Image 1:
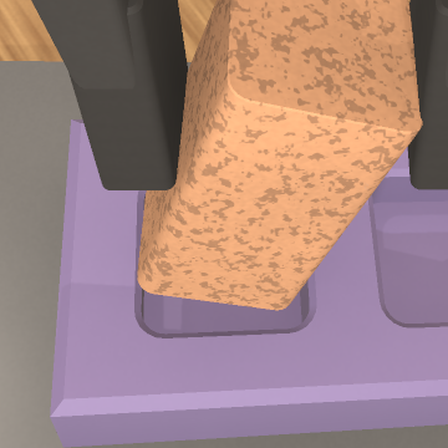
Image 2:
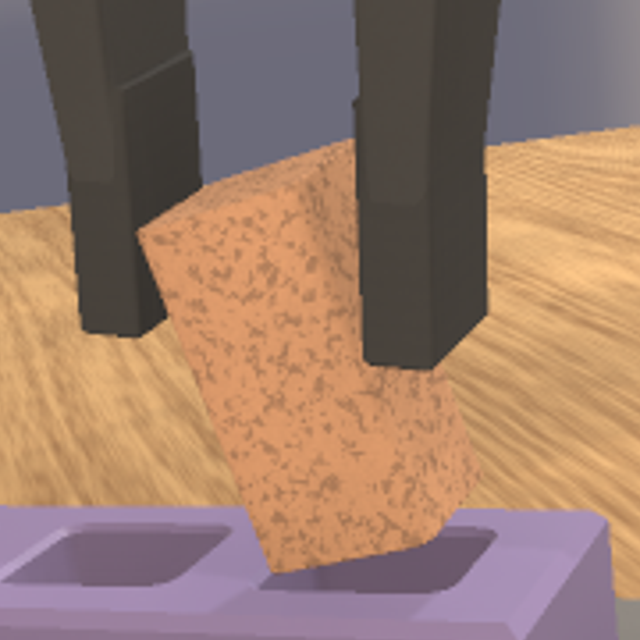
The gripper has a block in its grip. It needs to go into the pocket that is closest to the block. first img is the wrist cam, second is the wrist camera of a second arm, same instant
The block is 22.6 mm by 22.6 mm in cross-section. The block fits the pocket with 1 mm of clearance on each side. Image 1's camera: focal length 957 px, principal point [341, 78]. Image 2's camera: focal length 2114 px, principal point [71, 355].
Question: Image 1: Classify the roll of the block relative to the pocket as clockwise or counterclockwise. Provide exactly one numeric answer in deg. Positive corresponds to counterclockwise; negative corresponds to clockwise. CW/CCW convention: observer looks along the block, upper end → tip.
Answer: -5

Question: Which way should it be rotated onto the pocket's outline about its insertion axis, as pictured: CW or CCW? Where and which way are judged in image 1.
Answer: CCW

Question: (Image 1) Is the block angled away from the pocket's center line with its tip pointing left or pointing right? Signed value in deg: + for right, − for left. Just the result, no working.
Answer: -13

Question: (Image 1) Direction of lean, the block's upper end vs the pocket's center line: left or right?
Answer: Right

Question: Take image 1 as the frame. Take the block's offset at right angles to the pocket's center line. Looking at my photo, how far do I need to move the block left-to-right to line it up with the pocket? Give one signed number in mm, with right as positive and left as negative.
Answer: +1.3 mm

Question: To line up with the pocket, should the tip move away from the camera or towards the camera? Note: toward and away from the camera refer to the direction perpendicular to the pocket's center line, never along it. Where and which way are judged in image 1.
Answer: Towards

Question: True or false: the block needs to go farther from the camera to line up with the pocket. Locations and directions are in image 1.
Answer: False

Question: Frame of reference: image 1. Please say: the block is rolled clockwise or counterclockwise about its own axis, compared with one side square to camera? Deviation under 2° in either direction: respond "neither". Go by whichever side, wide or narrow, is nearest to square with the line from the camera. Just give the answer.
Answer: Counterclockwise

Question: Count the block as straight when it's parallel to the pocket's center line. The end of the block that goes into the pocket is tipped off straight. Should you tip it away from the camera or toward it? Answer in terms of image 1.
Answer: away

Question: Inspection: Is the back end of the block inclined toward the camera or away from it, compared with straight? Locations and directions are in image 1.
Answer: The back end is inclined 7° away from the camera.
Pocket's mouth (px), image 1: [225, 249]
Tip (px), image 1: [218, 232]
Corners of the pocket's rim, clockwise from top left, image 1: [144, 177], [300, 175], [311, 325], [140, 332]
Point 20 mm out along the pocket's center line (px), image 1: [232, 191]
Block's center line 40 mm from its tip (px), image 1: [310, 67]
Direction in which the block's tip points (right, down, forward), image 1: [-0.36, 0.60, 0.71]
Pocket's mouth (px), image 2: [374, 557]
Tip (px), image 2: [378, 523]
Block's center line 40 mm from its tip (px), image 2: [263, 227]
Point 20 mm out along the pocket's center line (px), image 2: [358, 403]
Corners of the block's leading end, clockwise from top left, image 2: [332, 504], [488, 471], [429, 545], [264, 577]
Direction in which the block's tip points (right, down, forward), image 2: [0.37, 0.91, 0.17]
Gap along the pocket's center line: 4.7 mm
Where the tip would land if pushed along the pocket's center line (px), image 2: [381, 559]
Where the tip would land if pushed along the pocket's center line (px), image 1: [217, 244]
